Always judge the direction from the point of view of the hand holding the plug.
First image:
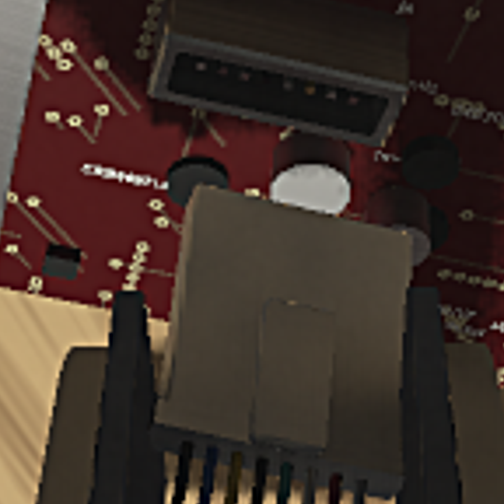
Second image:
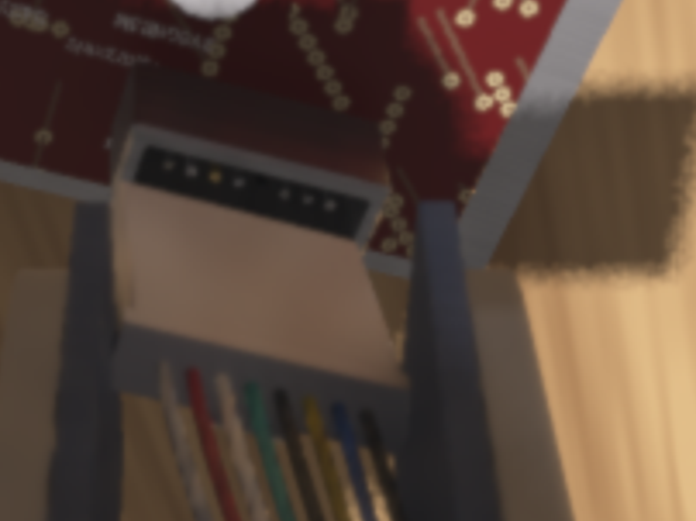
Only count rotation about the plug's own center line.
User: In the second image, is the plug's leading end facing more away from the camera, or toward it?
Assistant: Away
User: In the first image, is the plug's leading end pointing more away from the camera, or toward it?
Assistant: Away
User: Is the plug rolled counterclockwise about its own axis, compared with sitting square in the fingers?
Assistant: No
